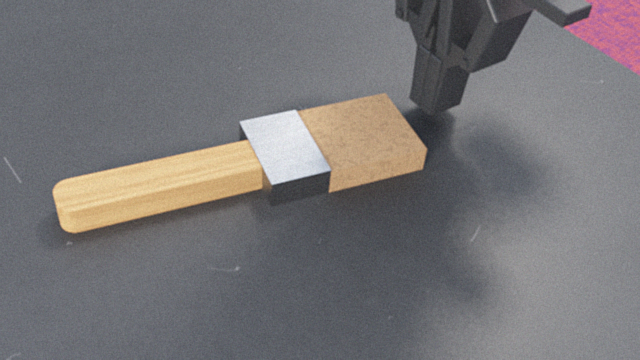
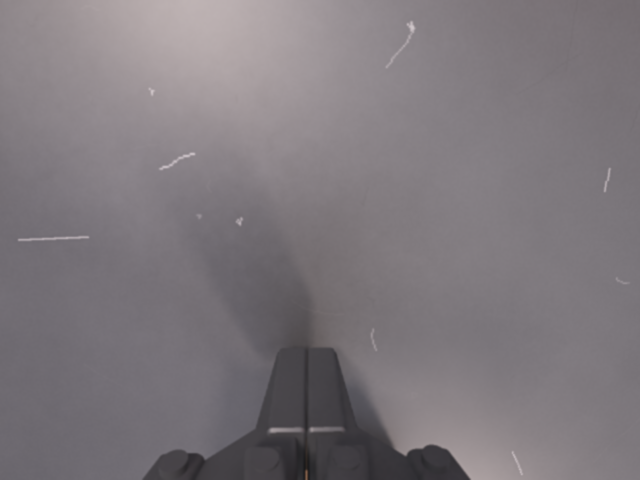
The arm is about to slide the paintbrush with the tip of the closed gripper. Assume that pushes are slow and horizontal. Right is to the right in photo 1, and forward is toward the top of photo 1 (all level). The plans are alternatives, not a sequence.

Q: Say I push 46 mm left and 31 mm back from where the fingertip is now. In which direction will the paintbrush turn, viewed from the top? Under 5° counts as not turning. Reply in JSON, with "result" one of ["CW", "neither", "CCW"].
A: {"result": "neither"}

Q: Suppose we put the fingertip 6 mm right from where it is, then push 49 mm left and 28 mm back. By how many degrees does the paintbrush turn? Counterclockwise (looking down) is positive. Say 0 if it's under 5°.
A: 0

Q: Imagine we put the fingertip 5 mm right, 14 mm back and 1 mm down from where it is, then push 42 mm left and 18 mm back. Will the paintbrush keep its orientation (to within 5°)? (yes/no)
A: yes
